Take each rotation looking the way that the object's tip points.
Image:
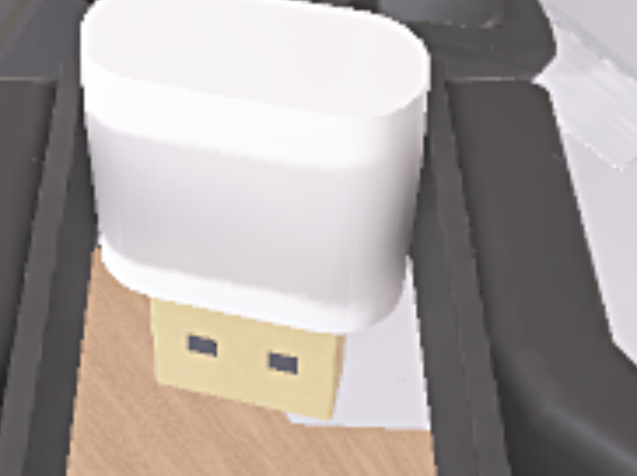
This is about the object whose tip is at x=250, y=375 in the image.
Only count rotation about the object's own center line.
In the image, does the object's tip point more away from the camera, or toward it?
Away
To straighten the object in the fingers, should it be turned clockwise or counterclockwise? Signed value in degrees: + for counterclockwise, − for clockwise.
14
